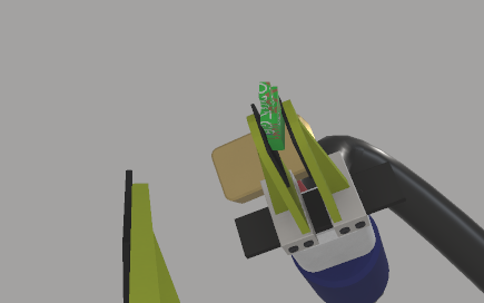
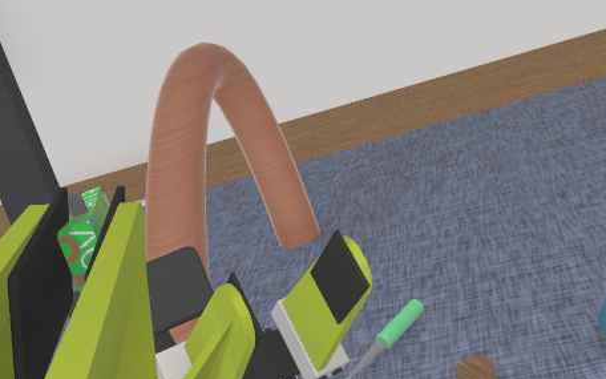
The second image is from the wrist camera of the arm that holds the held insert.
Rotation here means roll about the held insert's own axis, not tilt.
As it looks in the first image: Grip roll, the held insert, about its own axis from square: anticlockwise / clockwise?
Clockwise
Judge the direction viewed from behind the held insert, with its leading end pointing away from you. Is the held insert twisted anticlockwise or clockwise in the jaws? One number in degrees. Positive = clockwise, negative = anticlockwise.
-19
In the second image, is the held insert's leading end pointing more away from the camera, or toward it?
Away
